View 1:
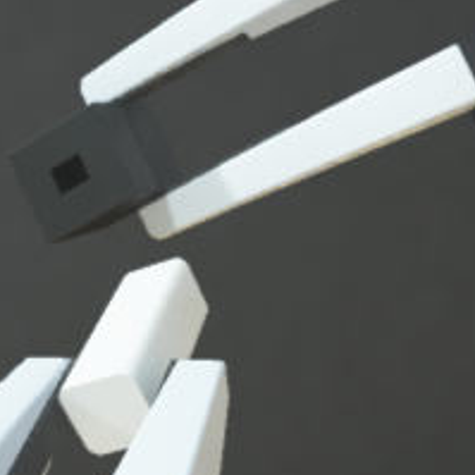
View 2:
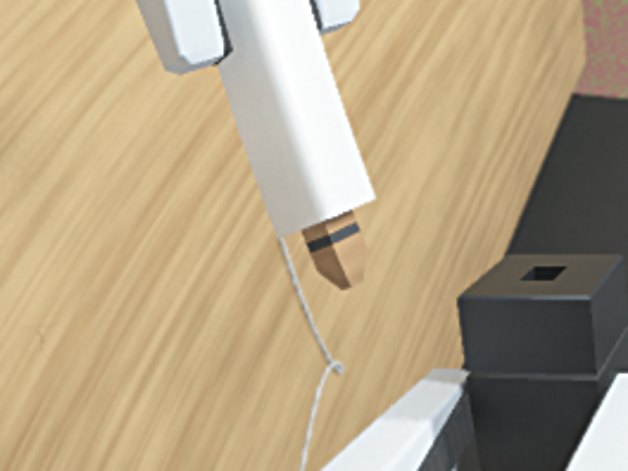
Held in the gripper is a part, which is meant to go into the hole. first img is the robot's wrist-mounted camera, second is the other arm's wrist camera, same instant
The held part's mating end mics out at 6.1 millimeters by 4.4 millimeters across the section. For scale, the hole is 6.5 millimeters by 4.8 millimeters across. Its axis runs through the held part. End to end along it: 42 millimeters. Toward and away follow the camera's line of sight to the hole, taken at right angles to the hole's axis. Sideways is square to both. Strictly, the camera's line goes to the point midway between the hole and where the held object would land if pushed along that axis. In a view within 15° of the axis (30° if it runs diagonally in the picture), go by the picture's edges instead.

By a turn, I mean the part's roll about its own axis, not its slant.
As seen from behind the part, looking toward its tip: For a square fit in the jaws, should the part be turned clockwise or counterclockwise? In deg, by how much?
clockwise, 18 deg

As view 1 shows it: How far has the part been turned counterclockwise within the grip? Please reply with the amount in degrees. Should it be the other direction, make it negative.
+18

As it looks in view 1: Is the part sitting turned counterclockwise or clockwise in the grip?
counterclockwise
